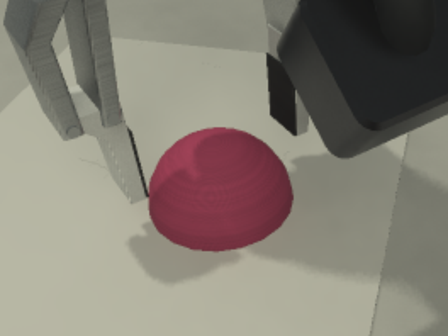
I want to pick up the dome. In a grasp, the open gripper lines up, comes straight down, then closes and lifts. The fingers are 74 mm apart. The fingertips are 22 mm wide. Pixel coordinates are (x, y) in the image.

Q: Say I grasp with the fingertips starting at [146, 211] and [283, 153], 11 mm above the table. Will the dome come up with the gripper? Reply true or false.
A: true
